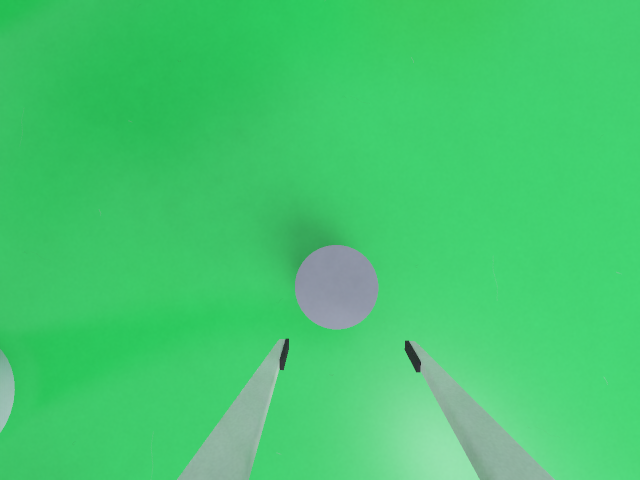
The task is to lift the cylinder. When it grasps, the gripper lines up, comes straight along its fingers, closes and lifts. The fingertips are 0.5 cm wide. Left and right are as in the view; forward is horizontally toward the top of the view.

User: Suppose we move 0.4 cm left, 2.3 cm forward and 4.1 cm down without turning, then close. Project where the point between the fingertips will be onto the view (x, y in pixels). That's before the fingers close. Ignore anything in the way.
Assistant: (335, 288)

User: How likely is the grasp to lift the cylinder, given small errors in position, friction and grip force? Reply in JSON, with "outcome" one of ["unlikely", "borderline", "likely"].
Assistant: {"outcome": "likely"}

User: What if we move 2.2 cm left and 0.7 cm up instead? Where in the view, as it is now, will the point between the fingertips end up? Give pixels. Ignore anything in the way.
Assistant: (298, 347)

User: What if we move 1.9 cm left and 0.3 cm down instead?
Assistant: (307, 342)

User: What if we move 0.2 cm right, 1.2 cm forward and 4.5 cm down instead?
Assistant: (343, 306)

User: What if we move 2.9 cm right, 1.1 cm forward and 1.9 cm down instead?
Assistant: (397, 313)
